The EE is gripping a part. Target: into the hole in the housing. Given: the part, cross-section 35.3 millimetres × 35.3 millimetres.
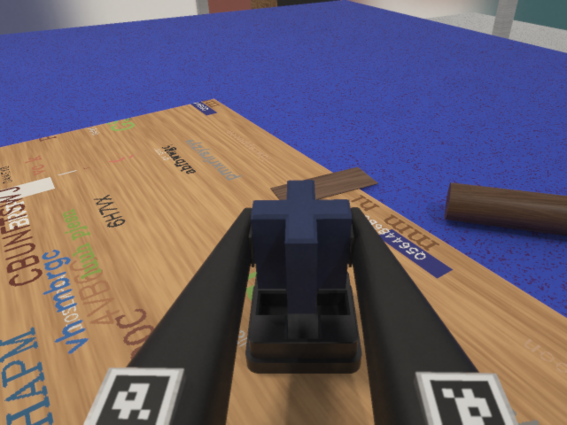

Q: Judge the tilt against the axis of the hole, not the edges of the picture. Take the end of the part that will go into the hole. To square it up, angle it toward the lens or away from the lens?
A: Toward the lens

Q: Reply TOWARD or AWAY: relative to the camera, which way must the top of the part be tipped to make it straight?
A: AWAY

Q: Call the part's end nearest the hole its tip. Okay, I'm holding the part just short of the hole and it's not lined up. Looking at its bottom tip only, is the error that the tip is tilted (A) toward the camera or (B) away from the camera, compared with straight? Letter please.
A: B
